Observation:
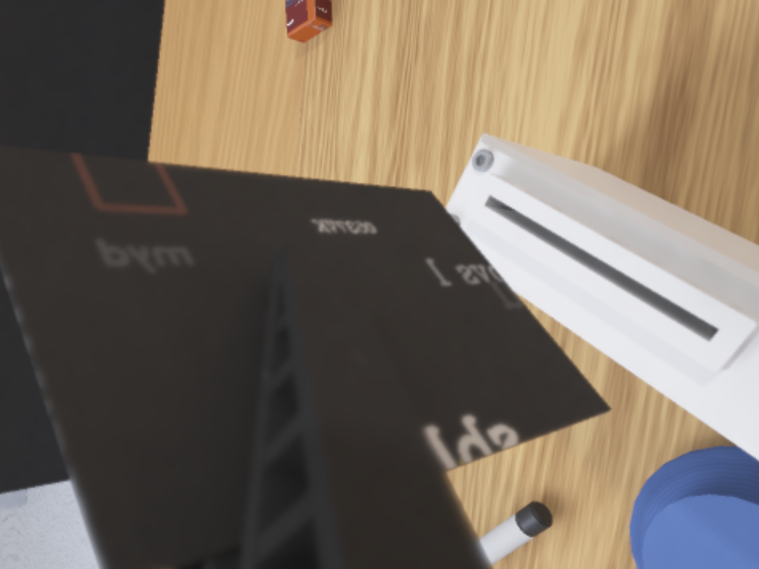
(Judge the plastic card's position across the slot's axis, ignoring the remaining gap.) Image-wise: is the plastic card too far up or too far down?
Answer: Too far down
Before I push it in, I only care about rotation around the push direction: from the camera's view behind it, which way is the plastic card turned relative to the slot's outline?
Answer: Clockwise
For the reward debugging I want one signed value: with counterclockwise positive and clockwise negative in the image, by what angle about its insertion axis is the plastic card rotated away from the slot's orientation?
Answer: -16°
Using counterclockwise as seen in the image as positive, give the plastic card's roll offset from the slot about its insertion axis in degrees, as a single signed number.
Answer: -16
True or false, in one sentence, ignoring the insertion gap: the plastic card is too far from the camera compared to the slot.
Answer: True, it is too far from the camera.
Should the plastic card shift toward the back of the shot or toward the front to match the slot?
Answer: Toward the front
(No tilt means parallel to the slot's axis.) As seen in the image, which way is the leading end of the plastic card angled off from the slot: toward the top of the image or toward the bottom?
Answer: top
